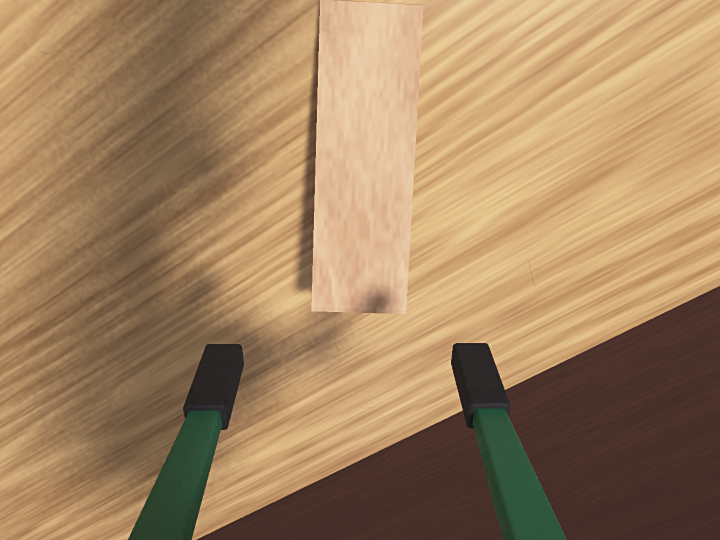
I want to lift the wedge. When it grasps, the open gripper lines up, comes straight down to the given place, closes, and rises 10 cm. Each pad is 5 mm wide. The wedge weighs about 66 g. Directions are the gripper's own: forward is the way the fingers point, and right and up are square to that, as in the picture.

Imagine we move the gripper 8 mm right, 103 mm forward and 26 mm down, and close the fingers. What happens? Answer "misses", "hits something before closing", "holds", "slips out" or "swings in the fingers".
holds

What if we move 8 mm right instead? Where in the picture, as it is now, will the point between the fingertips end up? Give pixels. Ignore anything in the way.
(379, 354)

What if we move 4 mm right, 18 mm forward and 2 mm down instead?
(360, 323)

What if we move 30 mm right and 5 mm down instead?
(457, 368)

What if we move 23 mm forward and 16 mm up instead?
(347, 259)
